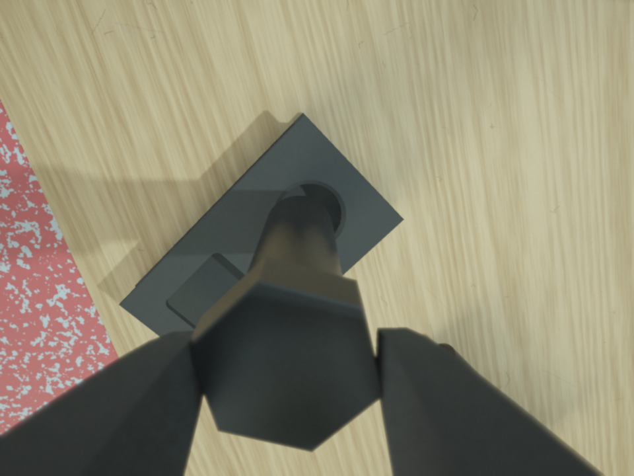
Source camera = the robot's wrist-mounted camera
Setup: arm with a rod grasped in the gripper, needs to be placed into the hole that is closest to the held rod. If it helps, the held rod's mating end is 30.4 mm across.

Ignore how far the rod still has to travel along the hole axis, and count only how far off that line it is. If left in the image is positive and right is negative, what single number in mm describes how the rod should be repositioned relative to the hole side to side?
-5.4 mm

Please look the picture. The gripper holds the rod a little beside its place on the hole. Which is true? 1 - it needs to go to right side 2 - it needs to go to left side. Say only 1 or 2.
1

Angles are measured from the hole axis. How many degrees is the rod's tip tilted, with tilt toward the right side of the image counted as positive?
2.0°

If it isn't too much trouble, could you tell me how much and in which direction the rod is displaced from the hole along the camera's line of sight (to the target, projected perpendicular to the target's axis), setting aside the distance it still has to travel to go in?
2.1 mm away from the camera

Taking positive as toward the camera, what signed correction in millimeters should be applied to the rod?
+2.1 mm

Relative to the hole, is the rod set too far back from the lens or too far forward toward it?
Too far back from the lens, 2.1 mm.
